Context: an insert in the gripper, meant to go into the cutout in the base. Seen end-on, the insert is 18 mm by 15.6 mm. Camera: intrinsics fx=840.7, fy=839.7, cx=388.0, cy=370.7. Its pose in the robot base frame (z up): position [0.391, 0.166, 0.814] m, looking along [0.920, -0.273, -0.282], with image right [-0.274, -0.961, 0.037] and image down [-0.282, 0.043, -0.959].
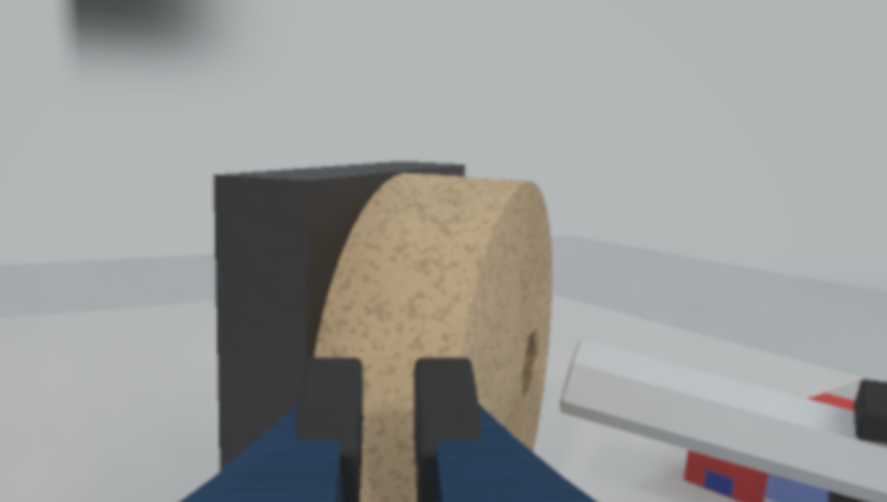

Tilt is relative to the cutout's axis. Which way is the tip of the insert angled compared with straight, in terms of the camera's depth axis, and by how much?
Toward the camera, 5°

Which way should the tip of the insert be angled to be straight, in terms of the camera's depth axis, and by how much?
Away from the camera, 5°

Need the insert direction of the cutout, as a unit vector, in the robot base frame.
[0.60, 0.80, 0.00]

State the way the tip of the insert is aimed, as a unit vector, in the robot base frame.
[0.56, 0.81, 0.15]

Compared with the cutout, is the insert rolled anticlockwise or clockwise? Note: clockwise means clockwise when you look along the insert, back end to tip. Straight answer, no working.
Anticlockwise

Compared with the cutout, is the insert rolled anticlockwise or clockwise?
Anticlockwise

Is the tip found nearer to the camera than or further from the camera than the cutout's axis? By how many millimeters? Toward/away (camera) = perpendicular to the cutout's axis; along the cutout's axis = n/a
Unclear from this view: probably between 7.0 mm nearer and 5.0 mm further. I'd look again from closer, or from another side.

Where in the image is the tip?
[568, 375]

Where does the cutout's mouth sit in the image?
[530, 365]

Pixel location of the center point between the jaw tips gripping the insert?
[844, 453]

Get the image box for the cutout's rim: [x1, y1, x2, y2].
[522, 330, 538, 400]

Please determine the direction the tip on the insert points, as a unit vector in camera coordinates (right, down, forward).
[-0.93, -0.27, 0.25]

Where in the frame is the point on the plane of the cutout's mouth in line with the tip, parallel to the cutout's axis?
[527, 370]
